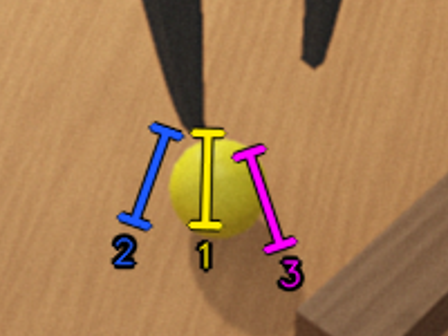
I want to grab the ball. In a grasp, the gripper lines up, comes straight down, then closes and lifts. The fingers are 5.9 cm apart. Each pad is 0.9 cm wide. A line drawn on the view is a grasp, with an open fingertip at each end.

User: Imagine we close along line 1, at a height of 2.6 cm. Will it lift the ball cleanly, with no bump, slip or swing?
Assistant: Yes
